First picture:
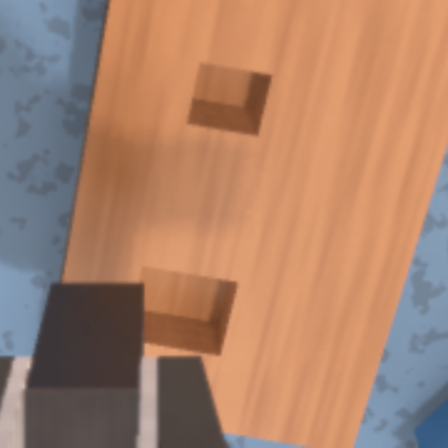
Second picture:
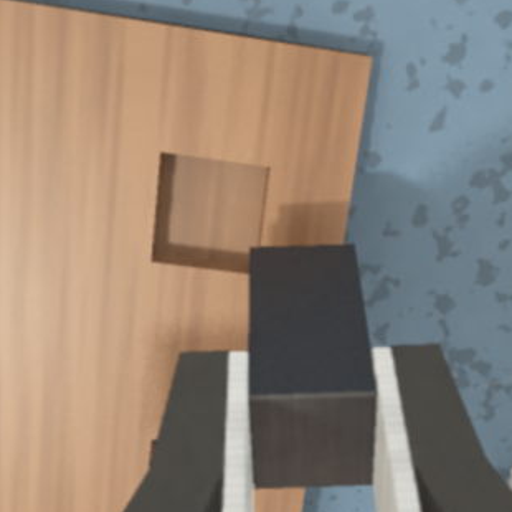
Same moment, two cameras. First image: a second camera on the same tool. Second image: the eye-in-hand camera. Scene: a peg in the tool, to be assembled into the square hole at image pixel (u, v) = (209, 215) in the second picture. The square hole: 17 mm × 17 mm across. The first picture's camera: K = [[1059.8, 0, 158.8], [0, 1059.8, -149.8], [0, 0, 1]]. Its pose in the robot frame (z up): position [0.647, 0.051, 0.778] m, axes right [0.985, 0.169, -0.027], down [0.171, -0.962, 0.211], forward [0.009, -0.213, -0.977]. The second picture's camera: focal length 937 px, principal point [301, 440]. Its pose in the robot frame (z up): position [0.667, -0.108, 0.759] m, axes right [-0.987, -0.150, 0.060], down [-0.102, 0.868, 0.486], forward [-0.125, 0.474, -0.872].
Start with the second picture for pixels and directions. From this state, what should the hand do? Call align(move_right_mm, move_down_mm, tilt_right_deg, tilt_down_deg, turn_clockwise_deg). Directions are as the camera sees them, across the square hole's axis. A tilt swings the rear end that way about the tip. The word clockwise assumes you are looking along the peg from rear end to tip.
align(-13.5, -9.0, 2, -20, 10)

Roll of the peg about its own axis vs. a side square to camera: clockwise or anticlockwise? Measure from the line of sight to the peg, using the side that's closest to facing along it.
Clockwise
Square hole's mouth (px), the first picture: [182, 311]
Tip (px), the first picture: [97, 328]
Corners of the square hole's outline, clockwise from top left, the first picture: [142, 265], [238, 282], [220, 356], [127, 340]
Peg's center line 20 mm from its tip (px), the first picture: [89, 391]
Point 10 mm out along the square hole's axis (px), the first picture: [180, 356]
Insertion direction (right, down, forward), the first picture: [0.05, -0.34, 0.94]
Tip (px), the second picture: [302, 289]
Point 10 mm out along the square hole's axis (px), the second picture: [209, 224]
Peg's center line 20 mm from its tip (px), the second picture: [308, 371]
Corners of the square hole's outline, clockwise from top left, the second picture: [160, 151], [270, 167], [256, 275], [150, 262]
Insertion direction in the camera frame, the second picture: [-0.08, -0.36, 0.93]
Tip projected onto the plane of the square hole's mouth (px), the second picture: [295, 271]
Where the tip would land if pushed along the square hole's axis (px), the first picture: [106, 266]
